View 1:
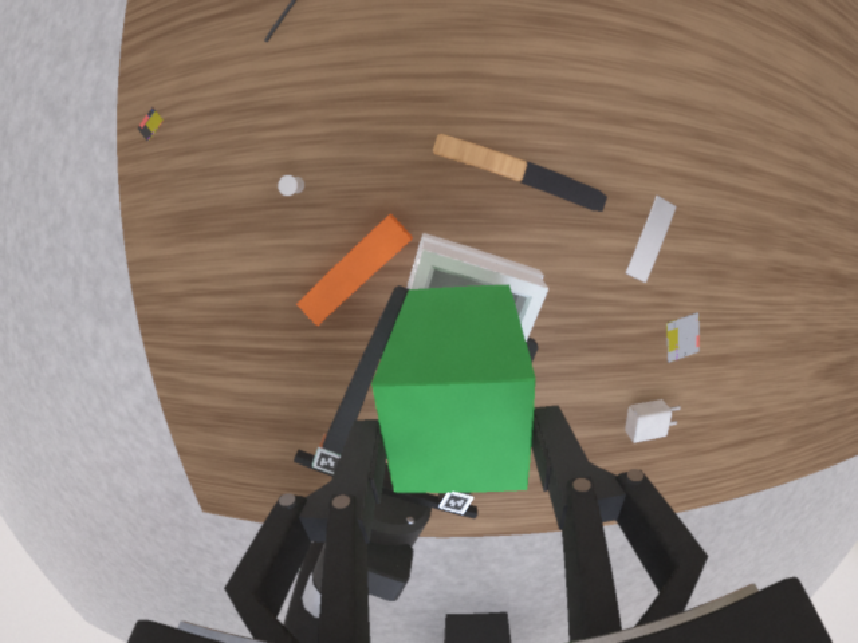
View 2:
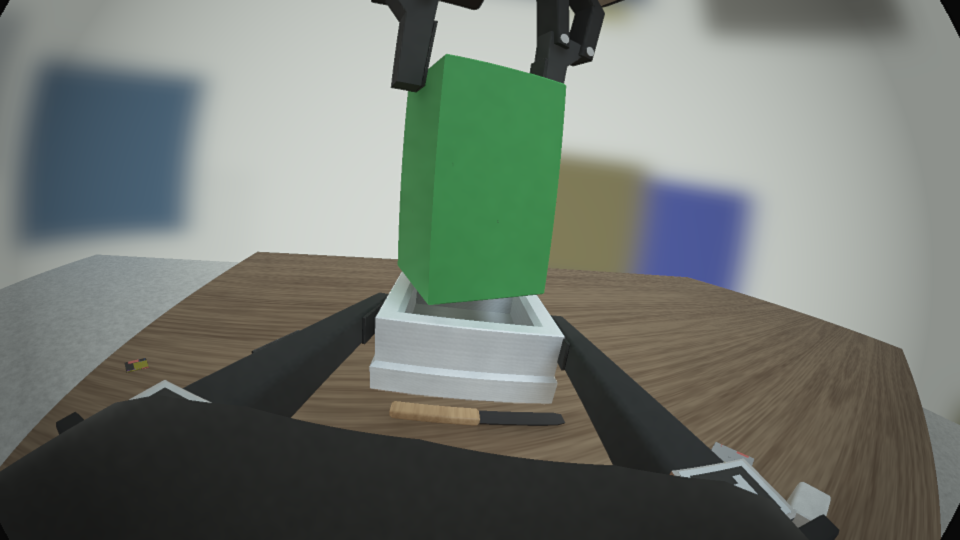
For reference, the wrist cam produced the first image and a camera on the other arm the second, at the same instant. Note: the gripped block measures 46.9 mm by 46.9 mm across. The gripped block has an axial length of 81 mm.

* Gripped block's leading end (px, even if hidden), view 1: (462, 331)
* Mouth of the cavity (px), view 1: (466, 327)
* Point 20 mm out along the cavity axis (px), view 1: (468, 346)
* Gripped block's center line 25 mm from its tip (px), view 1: (461, 357)
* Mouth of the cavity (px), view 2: (469, 295)
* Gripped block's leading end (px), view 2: (465, 279)
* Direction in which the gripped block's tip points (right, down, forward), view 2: [-0.08, 0.96, 0.28]
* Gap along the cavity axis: 6.6 mm
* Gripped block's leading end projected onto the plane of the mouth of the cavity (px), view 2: (463, 294)
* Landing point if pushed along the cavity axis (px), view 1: (461, 326)

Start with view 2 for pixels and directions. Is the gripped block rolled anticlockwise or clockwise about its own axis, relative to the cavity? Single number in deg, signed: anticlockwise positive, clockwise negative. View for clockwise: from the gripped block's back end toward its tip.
22

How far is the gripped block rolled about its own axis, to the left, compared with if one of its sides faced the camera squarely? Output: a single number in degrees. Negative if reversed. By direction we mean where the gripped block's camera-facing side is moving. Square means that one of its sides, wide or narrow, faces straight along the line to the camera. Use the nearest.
-25

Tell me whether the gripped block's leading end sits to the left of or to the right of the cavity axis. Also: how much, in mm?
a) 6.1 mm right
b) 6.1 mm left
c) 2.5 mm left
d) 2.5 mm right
c

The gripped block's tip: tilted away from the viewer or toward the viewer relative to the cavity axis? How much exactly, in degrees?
1° away

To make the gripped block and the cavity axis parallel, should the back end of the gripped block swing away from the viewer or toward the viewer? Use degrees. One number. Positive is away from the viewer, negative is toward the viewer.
1

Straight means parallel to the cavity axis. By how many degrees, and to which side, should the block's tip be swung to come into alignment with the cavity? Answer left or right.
3 degrees, left

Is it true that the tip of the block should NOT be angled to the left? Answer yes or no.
no
